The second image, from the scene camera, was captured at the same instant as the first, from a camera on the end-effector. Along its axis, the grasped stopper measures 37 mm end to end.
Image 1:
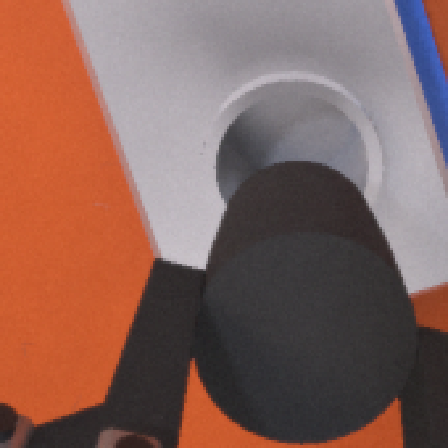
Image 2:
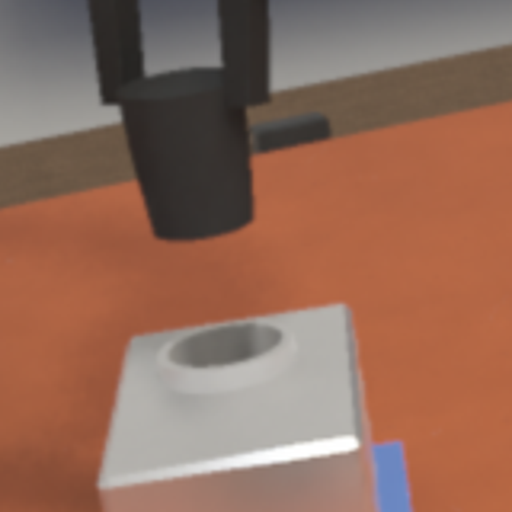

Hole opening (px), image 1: [292, 168]
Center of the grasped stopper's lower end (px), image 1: [297, 233]
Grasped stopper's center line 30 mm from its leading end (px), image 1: [303, 315]
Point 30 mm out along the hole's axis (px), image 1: [296, 227]
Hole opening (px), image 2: [225, 345]
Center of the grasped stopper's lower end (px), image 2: [204, 224]
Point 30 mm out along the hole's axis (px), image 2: [205, 235]
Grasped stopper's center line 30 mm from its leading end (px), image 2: [184, 110]
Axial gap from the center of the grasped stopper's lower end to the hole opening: 32.7 mm
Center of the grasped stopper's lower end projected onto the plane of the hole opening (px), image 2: [225, 345]
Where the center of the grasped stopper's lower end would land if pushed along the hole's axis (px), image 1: [292, 167]
